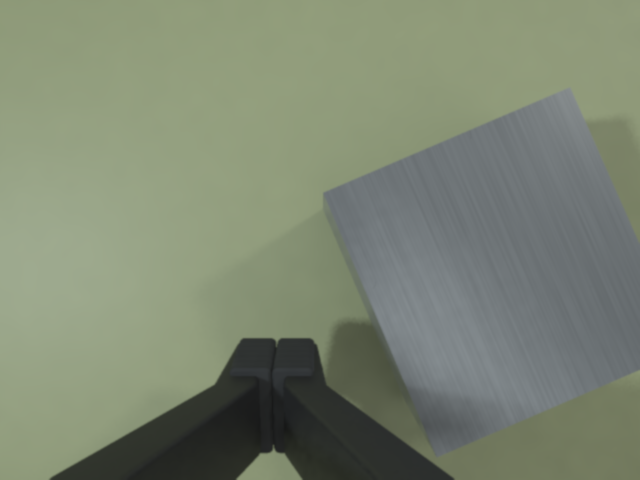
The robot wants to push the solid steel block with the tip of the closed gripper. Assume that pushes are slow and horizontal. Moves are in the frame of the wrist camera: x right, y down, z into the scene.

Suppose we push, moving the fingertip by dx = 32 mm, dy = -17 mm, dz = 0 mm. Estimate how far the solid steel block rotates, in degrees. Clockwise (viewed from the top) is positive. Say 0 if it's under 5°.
0

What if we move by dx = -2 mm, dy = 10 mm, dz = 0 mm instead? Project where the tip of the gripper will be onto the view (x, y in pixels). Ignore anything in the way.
(269, 421)

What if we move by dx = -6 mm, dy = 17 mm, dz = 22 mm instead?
(262, 418)

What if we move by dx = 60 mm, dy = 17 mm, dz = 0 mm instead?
(540, 451)

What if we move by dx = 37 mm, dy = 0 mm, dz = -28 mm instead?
(474, 417)
